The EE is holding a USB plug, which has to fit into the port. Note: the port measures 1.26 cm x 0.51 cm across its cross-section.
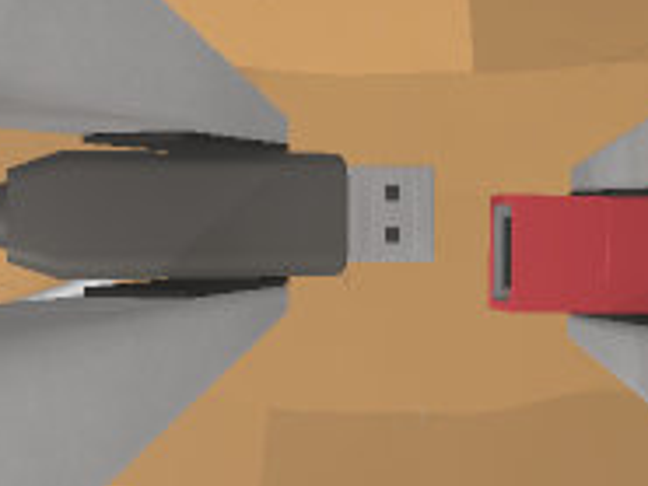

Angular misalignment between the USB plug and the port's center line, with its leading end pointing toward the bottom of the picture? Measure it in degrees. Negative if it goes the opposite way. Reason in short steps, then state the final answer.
Leading end at (429, 214)
50 mm back along its center line: (20, 215)
If it were straight, that would be at (21, 204)
The difference has a component of 10.5 px toward the bottom of the picture
At about 8.7 px/mm, that's 10.5 / 8.7 = 1.2 mm
Its back end leans asin(1.2 / 50) = 1° that way, so its leading end points toward the top of the picture
Answer: -1
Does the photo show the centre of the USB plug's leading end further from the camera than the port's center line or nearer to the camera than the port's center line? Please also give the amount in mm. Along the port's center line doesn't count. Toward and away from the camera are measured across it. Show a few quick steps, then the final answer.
Leading end at (429, 214), port at (502, 252)
Gap along the axis ≈ 10.8 mm
Pushed straight in, it lands at (506, 215)
Its miss has a component of 3.4 px nearer to the camera
Scale that way ≈ 3.44 px/mm
Offset = 3.4 / 3.44 = 1.0 mm
Answer: 1.0 mm nearer
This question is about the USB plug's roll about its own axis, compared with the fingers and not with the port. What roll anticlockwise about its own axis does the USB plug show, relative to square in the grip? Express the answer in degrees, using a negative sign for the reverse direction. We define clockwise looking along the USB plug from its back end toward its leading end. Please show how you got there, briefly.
Across its leading end, its midline runs from (429, 166) to (429, 261)
Square in the fingers, that would run from (429, 166) to (429, 261)
So it's rolled about 0°
Answer: 0
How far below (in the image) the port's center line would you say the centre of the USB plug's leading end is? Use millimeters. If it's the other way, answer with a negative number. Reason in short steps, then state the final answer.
Leading end at (429, 214), port at (502, 252)
Gap along the axis ≈ 10.8 mm
Pushed straight in, it lands at (506, 215)
Its miss has a component of 36.9 px toward the top of the picture
Scale that way ≈ 7.65 px/mm
Offset = 36.9 / 7.65 = 4.8 mm
Answer: -4.8
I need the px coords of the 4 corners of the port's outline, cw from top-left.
(494, 204), (512, 204), (510, 302), (492, 299)
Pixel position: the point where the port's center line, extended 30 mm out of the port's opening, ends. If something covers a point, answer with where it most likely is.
(280, 250)
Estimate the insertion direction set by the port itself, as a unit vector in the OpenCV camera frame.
[0.95, 0.02, 0.31]
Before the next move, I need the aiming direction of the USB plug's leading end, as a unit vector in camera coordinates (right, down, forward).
[0.97, -0.01, 0.25]
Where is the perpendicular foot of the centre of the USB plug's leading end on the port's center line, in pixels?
(425, 251)
